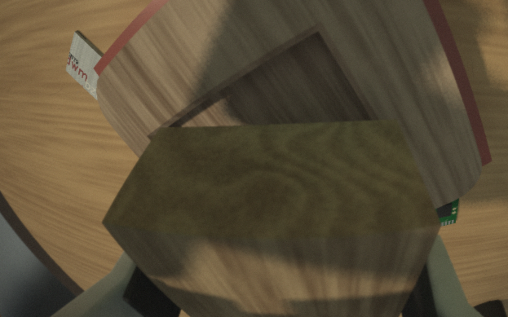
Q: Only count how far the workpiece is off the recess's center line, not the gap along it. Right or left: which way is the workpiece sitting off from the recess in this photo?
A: right

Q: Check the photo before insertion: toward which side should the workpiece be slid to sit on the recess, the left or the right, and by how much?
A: The left, 2.1 mm

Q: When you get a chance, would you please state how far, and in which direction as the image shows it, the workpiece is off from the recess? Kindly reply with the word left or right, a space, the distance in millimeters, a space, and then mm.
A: right 2.1 mm

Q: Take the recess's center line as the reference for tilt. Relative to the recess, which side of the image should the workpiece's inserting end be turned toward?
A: Right

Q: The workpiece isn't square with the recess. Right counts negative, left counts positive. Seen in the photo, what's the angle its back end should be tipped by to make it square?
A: 4°

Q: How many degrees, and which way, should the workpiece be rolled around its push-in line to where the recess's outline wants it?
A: 29° counterclockwise.

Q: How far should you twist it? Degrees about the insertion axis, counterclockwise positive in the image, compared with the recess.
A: +29

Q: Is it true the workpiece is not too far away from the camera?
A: No
